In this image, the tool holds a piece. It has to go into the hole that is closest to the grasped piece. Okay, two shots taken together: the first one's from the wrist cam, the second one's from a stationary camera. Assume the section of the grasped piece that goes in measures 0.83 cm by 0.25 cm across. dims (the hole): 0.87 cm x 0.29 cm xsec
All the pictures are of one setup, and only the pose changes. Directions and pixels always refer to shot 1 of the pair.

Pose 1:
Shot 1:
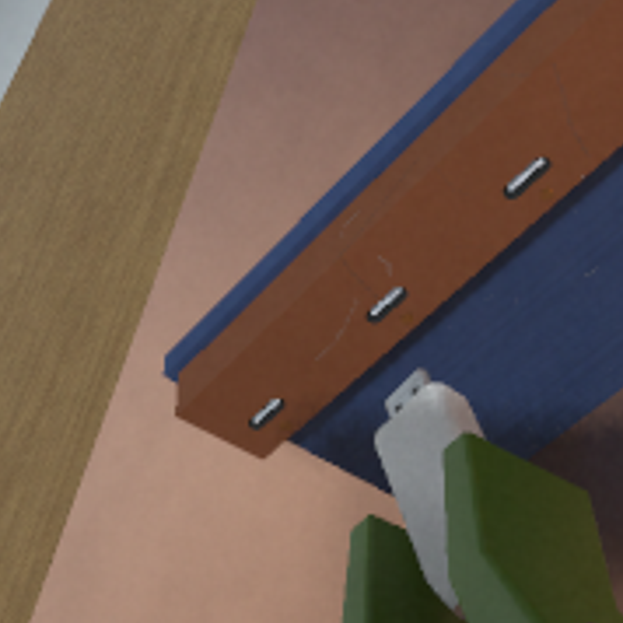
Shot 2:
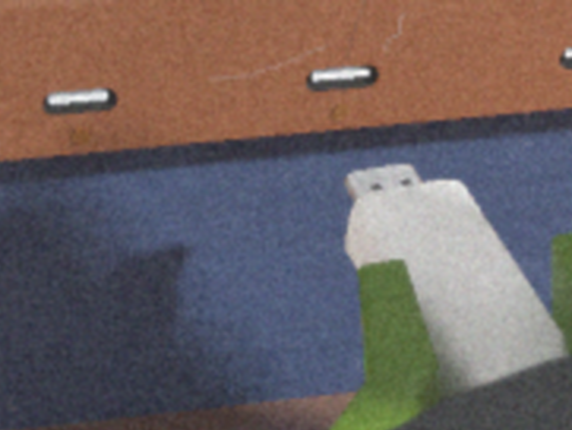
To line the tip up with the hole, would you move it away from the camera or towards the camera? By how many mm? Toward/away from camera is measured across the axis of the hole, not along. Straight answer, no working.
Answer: 1.4 mm towards
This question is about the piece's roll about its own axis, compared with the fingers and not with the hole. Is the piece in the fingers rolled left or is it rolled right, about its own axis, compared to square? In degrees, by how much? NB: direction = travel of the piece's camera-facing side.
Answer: 11 deg right
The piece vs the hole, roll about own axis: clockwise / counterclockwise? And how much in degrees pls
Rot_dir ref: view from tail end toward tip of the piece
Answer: 3 deg clockwise
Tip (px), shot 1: [406, 387]
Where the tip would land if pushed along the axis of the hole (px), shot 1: [395, 311]
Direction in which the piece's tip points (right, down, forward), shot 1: [-0.25, -0.59, 0.77]

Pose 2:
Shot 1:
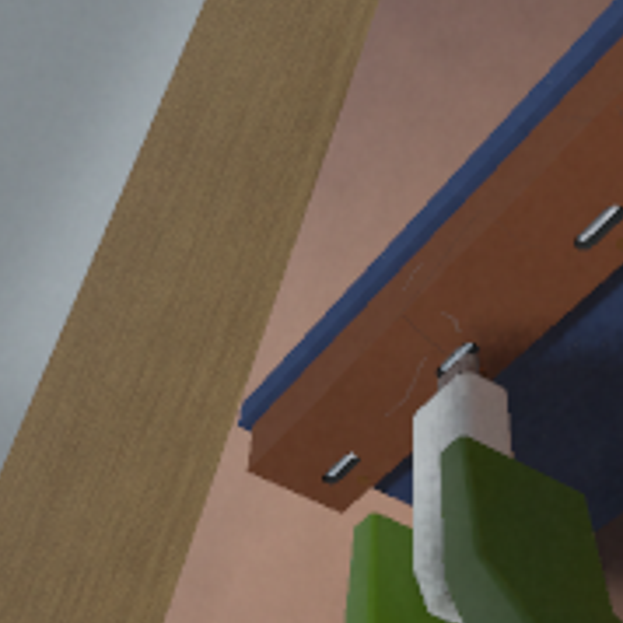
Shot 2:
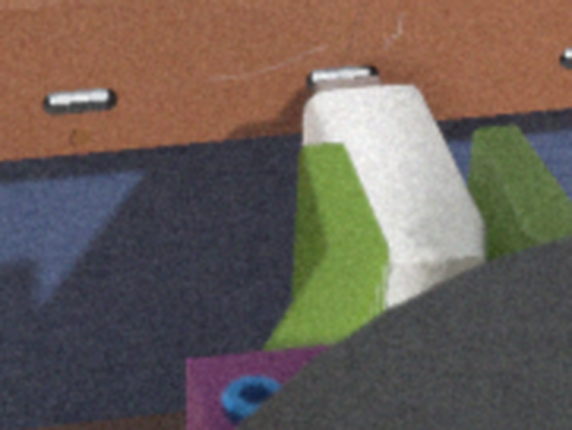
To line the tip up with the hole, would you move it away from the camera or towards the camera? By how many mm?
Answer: 0.0 mm
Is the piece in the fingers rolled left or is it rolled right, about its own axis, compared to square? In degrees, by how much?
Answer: 0 deg
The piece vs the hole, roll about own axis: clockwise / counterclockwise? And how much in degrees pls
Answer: 0 deg
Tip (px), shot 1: [457, 369]
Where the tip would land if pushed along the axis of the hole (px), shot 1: [457, 361]
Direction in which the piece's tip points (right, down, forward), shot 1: [0.02, -0.68, 0.74]

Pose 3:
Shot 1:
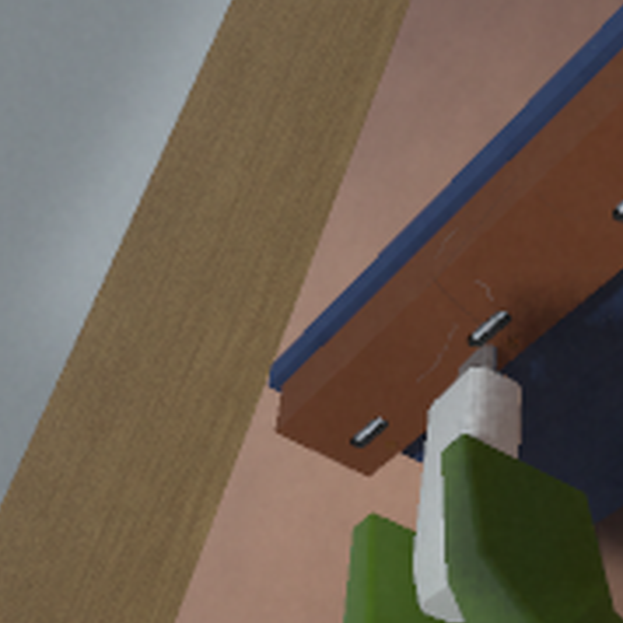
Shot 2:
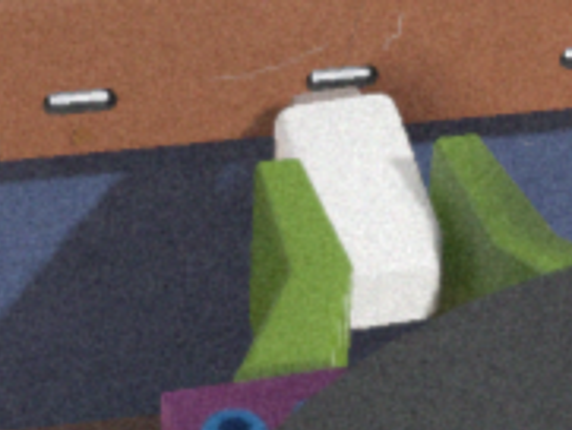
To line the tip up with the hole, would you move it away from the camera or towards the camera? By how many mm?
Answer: 2.5 mm towards
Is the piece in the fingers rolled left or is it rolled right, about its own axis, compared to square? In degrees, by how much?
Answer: 6 deg left
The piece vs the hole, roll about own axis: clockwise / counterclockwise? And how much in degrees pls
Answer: 6 deg counterclockwise
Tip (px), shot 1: [477, 359]
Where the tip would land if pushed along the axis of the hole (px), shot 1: [477, 341]
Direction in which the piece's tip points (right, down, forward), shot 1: [0.12, -0.73, 0.67]

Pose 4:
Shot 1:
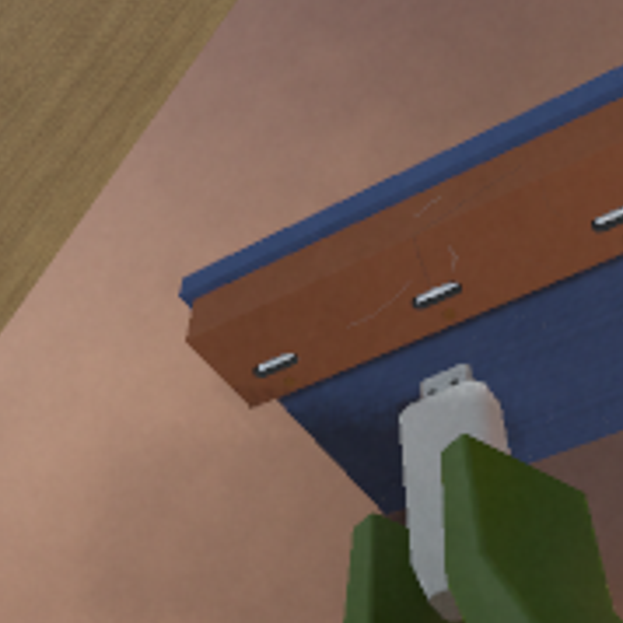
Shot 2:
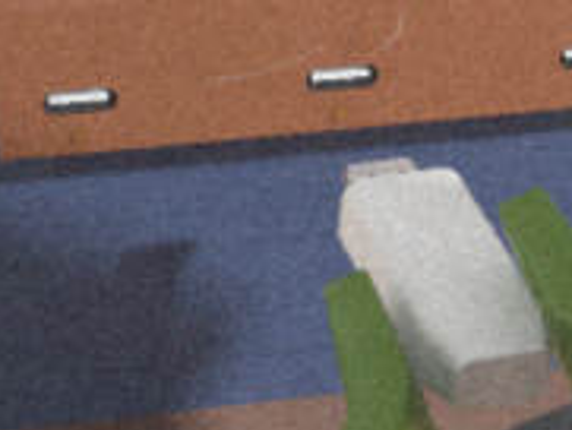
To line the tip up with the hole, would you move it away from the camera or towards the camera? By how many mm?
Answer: 1.6 mm towards
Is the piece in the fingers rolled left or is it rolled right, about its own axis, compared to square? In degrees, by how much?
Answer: 25 deg right
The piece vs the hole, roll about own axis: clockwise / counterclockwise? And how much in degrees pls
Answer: 1 deg clockwise
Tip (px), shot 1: [445, 376]
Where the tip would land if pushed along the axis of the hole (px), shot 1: [442, 303]
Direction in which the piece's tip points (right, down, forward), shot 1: [-0.04, -0.64, 0.77]

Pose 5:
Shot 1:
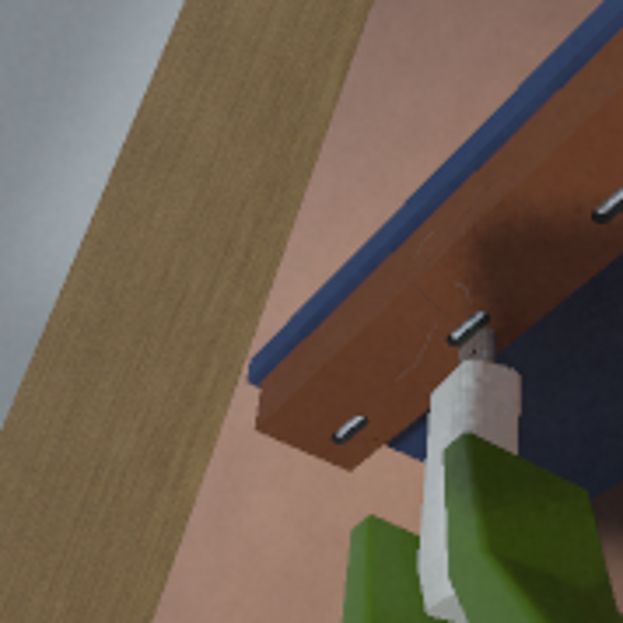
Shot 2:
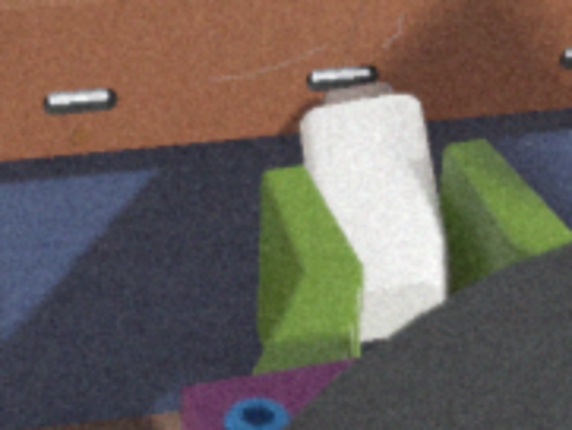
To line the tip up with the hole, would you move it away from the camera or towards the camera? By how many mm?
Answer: 0.5 mm away
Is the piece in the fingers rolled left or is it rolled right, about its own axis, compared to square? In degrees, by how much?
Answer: 12 deg left
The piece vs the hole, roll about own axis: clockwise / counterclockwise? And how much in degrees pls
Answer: 11 deg counterclockwise
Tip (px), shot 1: [477, 340]
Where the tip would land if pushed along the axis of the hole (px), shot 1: [476, 327]
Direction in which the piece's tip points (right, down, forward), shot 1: [0.10, -0.83, 0.55]
